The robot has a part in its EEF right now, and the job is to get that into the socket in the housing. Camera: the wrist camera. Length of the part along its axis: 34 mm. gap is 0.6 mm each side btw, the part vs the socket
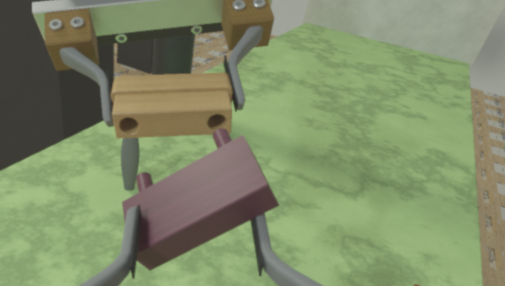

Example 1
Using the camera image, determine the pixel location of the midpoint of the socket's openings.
[173, 124]
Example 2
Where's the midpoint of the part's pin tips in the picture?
[180, 155]
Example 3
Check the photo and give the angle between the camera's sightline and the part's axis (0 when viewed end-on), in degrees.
41
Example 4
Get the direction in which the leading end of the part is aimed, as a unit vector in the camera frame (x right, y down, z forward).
[-0.23, -0.72, 0.65]
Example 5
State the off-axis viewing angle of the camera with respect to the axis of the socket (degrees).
33
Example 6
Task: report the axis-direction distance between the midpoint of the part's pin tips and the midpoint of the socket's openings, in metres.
0.0089
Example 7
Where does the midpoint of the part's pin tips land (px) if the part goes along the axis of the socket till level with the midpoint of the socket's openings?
[180, 140]
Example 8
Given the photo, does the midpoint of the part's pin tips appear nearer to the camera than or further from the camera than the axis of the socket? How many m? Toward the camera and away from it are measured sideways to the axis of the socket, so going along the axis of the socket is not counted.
0.0068 m further
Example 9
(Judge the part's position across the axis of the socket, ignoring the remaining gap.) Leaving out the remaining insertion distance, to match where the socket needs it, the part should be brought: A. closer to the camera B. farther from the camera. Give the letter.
A
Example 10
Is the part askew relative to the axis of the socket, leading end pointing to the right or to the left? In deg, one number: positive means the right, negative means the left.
-10
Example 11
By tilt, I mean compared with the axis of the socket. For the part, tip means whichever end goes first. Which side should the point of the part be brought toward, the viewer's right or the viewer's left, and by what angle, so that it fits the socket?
The viewer's right, 10°
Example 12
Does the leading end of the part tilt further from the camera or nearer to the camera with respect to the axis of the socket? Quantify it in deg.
3 deg nearer
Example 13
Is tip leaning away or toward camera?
toward
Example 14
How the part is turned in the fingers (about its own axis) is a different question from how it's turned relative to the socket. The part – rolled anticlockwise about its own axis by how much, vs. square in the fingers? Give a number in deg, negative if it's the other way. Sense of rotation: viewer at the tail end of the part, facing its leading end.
27
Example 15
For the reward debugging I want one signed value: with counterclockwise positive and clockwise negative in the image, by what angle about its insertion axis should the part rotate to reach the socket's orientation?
-27°
